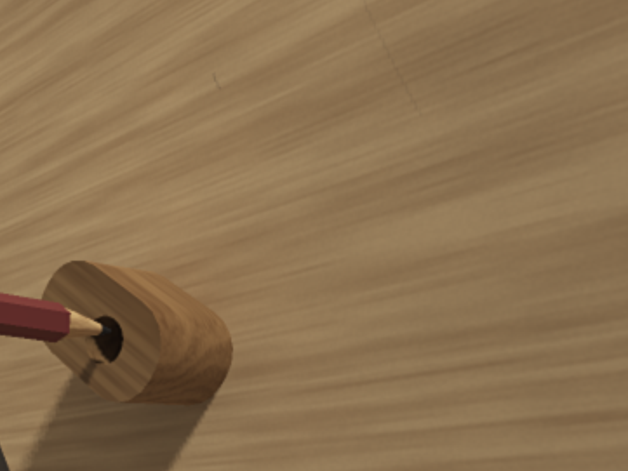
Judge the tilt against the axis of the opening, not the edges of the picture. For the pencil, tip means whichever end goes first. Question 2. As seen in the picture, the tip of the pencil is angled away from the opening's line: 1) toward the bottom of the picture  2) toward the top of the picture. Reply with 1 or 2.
1
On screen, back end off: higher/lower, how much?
Higher, 2°
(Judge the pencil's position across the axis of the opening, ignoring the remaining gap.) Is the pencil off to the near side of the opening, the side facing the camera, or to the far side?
near
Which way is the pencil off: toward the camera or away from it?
Toward the camera, 1.6 mm.
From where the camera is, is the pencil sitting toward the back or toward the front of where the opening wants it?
front
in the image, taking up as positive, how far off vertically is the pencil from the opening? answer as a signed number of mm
+1.9 mm
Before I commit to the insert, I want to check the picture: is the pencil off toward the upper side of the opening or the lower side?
It's off toward the upper side in the picture.
